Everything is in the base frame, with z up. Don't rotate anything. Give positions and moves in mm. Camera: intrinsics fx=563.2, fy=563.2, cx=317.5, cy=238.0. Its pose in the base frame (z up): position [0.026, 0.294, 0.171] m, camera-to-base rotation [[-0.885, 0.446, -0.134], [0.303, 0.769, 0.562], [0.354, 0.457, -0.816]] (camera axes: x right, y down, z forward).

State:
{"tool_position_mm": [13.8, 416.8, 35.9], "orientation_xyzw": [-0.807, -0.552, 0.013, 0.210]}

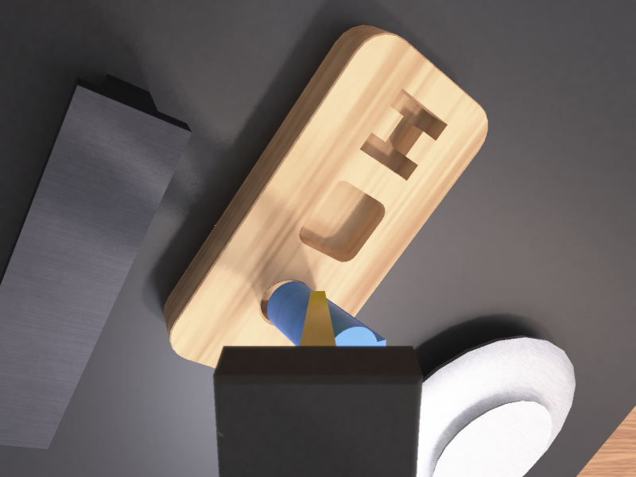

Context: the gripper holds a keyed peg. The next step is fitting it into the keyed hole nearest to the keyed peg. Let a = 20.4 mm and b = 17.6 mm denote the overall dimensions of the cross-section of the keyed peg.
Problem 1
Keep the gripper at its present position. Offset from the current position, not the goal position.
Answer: [0.0, 0.0, 0.0]

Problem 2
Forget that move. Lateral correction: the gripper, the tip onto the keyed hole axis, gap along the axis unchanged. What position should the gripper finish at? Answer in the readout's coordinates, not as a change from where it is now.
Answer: [14.7, 418.1, 35.9]

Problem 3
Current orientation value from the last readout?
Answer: [-0.807, -0.552, 0.013, 0.210]
